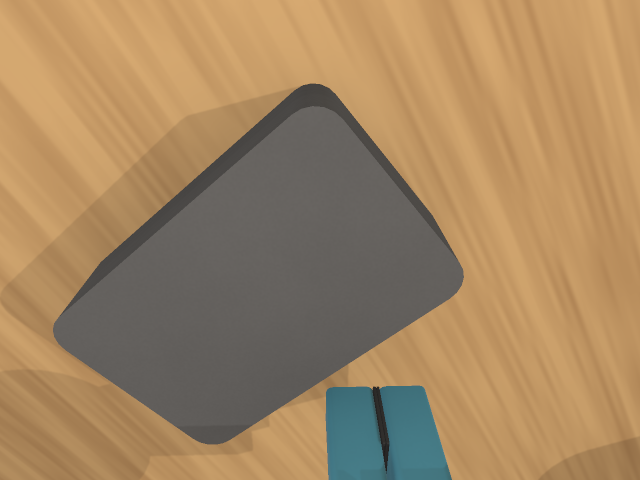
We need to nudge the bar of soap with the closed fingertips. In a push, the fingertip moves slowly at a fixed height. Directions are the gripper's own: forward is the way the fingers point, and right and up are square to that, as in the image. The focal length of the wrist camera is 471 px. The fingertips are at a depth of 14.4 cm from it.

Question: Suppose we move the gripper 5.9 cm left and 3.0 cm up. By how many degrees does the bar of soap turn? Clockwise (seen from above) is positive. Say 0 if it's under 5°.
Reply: 44

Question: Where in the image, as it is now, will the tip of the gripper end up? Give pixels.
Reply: (165, 330)

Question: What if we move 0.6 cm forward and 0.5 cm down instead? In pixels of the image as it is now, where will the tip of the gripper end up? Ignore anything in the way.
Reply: (371, 402)

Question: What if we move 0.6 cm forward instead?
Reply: (372, 391)
